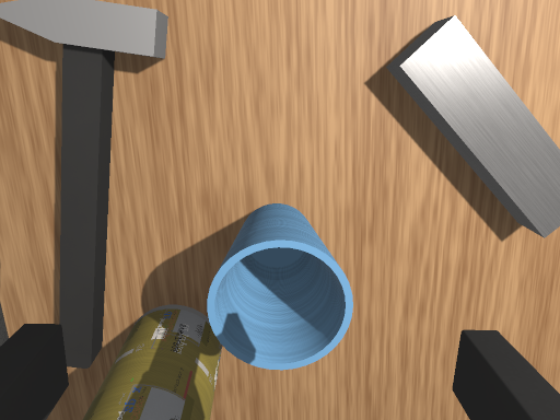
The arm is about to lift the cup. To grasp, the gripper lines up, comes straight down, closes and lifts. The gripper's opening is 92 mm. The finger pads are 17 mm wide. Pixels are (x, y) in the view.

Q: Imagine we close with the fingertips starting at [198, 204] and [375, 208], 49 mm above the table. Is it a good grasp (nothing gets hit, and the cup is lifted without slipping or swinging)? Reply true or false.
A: false
